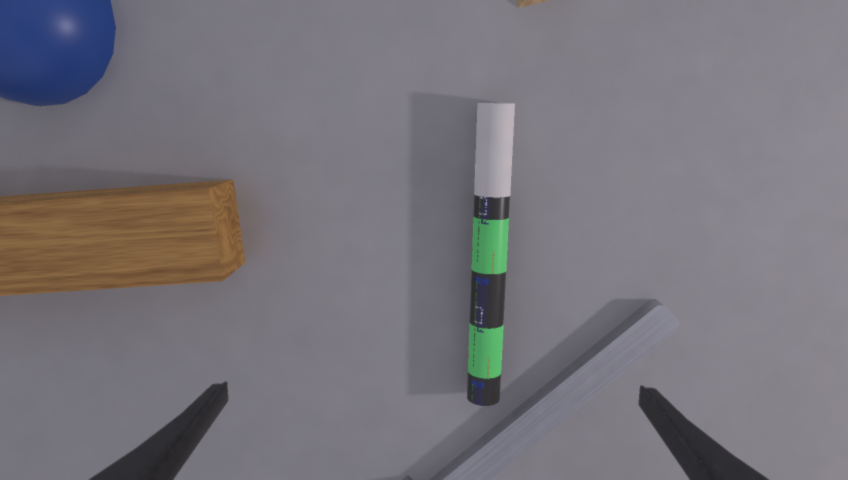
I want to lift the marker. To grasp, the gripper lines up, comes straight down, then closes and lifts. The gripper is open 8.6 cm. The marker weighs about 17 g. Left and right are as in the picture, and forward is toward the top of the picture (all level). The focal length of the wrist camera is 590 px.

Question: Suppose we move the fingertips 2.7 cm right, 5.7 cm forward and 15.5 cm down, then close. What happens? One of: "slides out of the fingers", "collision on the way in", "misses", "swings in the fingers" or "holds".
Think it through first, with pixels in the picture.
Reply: Open fingertips: (398, 109) and (592, 109)
Their height above the table: 0.4 cm
Way in: clear.
The fingers overlap it by 1.3 cm from their tips.
Width at the pads: 1.5 cm
Once gripped, the pads press on it head-on.
Weight: about 17 g
Center of mass: (489, 258), 6.7 cm horizontally from the middle of where it's gripped
The pads can hold that.
Answer: holds
